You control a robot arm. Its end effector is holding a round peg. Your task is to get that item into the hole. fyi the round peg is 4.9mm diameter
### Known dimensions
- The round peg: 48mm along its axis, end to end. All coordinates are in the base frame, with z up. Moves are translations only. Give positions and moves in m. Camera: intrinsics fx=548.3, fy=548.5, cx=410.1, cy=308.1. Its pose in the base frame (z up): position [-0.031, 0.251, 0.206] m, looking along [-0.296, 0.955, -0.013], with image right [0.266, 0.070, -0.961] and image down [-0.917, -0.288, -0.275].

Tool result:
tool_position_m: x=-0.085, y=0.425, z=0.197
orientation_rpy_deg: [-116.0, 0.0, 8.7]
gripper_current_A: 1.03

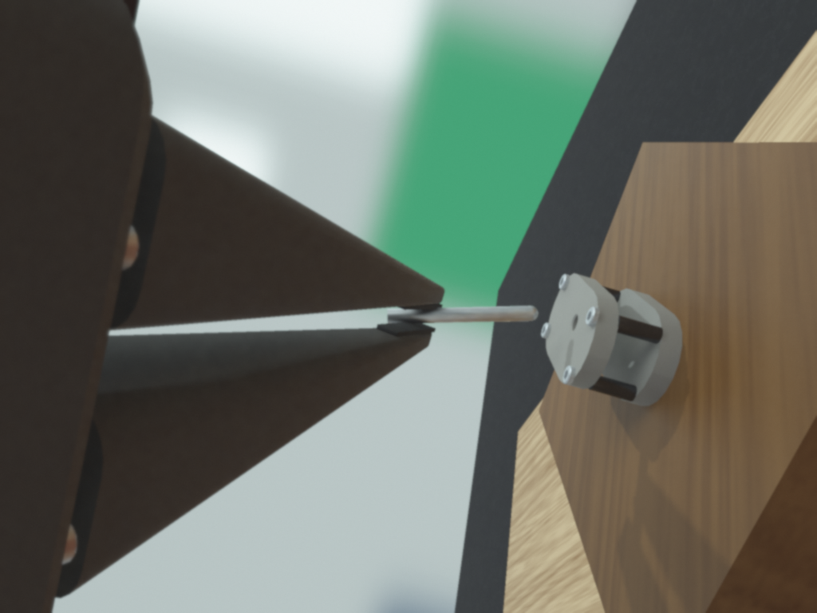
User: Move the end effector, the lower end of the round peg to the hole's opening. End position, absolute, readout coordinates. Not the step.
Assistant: x=-0.084, y=0.424, z=0.185

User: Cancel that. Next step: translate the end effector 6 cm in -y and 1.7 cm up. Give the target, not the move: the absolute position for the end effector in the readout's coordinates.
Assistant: x=-0.085, y=0.365, z=0.214
